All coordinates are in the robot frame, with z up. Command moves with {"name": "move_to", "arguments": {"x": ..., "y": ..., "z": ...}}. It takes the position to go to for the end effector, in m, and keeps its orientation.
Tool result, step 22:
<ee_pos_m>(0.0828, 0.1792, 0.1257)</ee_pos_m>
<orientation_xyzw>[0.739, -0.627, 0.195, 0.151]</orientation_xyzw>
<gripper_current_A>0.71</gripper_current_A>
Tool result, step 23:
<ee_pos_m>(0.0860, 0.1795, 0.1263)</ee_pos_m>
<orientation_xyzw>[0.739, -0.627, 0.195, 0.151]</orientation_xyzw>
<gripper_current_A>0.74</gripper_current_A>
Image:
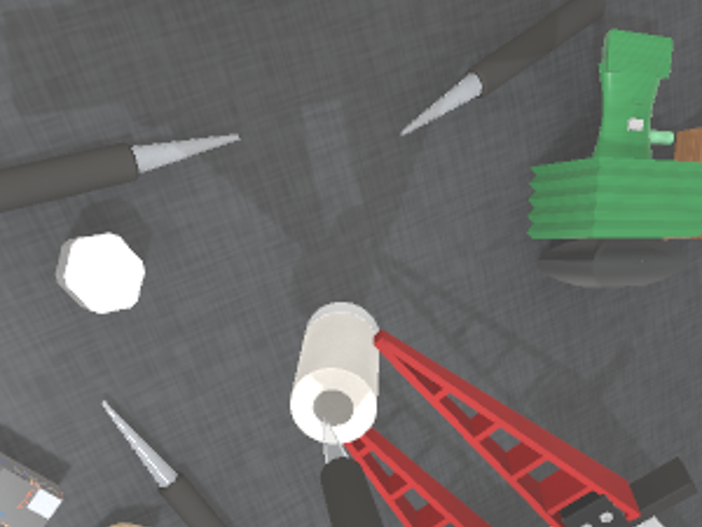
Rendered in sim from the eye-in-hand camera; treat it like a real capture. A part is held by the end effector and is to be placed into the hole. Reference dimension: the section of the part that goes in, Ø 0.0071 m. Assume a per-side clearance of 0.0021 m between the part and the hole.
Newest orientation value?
[0.739, -0.627, 0.195, 0.151]
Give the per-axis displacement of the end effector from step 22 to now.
(0.0032, 0.0003, 0.0006)
